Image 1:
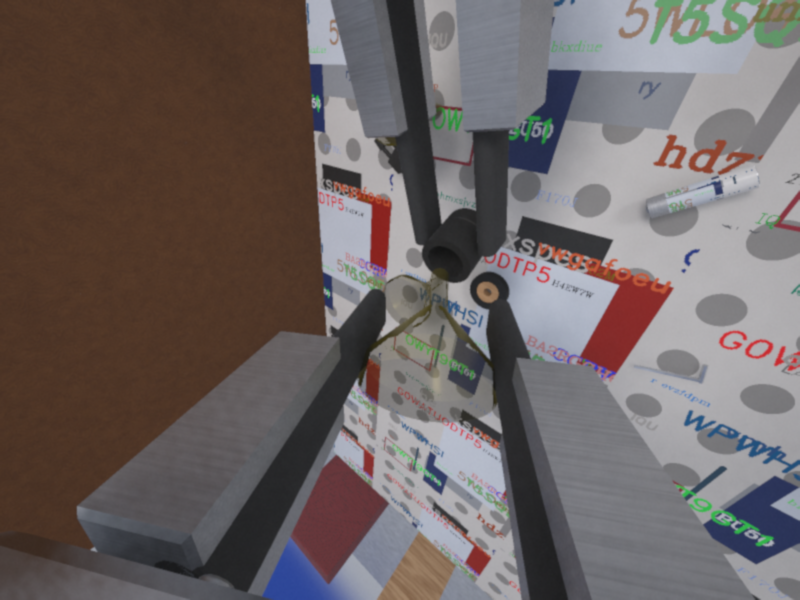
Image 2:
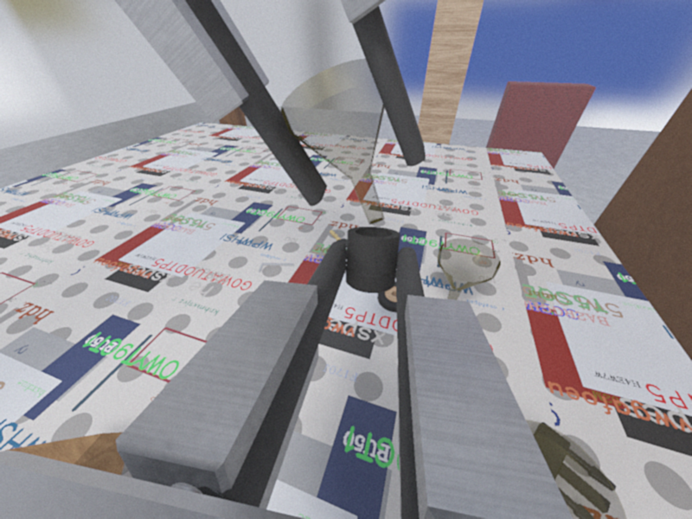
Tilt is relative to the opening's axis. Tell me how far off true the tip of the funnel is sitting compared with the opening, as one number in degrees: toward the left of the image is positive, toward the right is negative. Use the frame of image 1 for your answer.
19.8°
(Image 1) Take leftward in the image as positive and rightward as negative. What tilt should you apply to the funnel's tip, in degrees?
-19.8°
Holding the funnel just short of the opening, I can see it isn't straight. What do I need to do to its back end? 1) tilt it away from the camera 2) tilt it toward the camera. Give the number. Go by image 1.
1
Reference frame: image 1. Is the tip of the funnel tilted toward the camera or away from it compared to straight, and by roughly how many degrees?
Away from the camera, 13.5°
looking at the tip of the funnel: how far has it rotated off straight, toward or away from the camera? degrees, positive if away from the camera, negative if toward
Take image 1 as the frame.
+13.5°
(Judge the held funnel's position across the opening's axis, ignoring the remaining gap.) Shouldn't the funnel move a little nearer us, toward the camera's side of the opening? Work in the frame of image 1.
Yes
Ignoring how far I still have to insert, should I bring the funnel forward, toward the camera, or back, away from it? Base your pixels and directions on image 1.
I should bring it forward.
